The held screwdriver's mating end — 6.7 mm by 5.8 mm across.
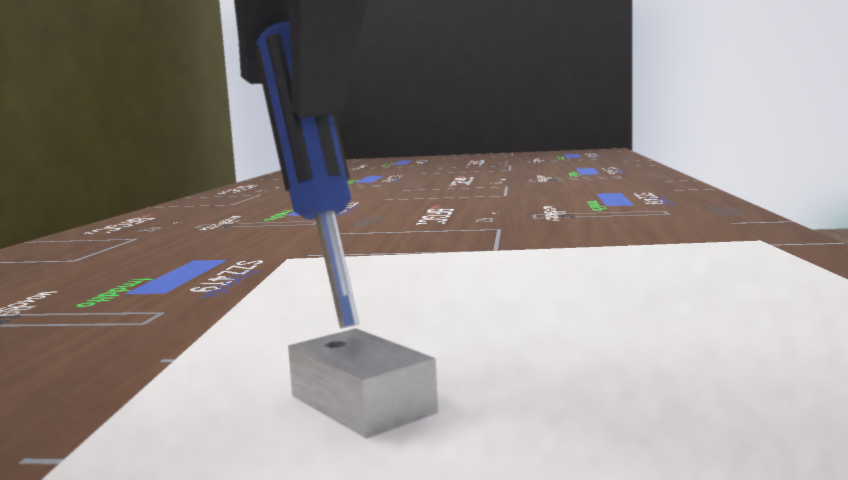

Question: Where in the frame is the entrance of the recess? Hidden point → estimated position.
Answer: [335, 344]
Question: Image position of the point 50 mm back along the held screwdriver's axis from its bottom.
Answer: [316, 178]
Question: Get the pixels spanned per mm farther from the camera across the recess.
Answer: 1.0
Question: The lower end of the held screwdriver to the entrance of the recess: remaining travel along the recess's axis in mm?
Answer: 4.2 mm
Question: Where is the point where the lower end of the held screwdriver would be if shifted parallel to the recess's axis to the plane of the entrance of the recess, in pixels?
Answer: [350, 339]
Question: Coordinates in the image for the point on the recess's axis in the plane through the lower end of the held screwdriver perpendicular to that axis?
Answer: [334, 331]
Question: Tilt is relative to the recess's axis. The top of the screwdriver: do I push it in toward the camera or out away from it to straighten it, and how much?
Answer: In toward the camera, 18.4 degrees
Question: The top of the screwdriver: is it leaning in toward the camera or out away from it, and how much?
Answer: Out away from the camera, 18.4 degrees
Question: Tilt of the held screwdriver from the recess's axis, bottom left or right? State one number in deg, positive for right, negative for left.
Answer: 8.6
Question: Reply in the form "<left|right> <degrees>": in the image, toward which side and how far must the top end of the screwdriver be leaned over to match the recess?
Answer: right 8.6
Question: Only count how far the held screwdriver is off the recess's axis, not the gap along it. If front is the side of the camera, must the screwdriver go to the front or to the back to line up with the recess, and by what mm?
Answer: To the front, 4.0 mm.
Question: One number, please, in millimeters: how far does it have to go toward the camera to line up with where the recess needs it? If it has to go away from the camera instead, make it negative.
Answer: +4.0 mm
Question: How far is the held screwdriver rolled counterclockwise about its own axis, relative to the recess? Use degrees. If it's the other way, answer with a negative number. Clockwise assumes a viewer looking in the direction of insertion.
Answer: 0.4
